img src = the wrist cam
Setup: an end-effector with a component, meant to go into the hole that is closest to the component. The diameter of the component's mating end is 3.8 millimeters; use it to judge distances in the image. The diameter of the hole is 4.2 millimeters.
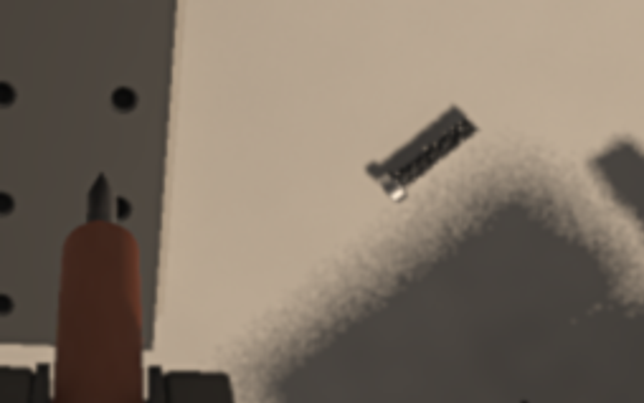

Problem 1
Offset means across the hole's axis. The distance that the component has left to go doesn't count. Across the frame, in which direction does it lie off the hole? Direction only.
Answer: left
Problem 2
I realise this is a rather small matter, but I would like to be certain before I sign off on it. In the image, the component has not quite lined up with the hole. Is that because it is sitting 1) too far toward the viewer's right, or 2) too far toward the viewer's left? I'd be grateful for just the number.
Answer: 2
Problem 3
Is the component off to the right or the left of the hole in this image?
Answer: The left
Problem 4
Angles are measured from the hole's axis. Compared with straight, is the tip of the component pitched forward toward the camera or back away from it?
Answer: The tip is pitched forward toward the camera.
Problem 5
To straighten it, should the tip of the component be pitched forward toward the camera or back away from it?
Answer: The tip should be pitched back away from the camera.
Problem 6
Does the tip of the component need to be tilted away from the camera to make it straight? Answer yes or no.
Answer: yes
